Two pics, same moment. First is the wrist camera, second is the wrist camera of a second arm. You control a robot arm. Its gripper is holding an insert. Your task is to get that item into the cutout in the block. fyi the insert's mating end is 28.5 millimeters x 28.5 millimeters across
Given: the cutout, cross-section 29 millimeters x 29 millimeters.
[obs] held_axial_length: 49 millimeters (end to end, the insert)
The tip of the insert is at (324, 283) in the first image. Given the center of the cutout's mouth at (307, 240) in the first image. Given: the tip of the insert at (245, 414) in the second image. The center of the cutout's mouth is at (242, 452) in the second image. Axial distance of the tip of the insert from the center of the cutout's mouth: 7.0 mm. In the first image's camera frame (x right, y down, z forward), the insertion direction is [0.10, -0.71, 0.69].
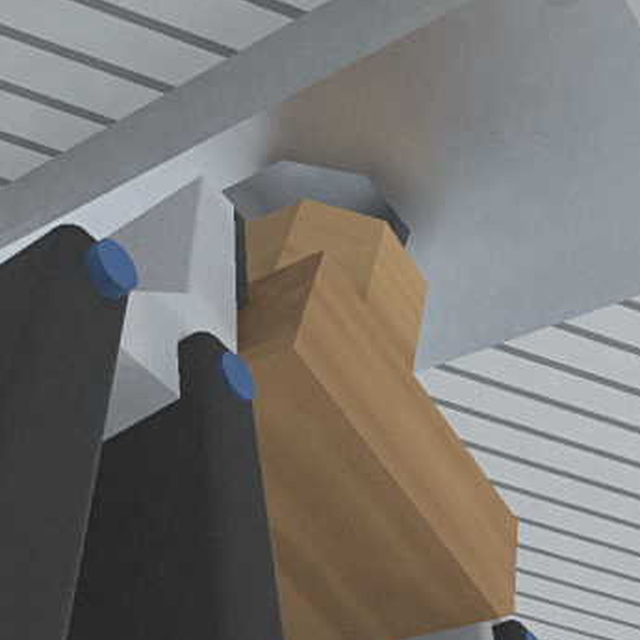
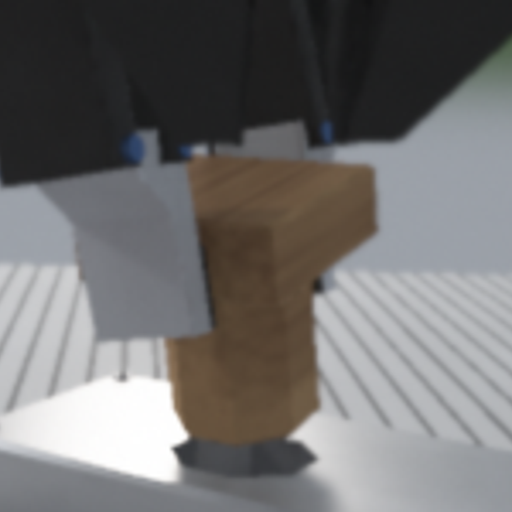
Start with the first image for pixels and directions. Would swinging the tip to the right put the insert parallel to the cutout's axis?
No

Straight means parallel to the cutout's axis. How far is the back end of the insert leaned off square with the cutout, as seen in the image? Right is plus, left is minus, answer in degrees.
-7°

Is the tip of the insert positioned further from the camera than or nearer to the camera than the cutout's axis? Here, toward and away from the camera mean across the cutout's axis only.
Further

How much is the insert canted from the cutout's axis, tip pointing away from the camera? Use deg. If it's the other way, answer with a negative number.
9

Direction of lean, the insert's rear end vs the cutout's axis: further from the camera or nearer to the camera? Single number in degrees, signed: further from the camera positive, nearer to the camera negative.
-9

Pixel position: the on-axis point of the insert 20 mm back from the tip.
(296, 371)

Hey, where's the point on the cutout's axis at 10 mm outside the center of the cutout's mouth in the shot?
(300, 288)

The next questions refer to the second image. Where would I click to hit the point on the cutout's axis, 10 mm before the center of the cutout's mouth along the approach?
(244, 404)

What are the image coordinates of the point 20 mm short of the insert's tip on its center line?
(237, 323)

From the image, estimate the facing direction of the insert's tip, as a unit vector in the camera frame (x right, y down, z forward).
[0.09, 0.96, 0.28]

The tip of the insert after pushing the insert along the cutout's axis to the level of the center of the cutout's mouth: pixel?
(244, 447)

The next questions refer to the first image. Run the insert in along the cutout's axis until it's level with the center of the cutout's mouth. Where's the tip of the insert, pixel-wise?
(328, 250)

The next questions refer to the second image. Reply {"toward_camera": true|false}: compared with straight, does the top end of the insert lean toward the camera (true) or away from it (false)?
{"toward_camera": true}

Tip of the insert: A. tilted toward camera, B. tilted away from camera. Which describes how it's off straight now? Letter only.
B
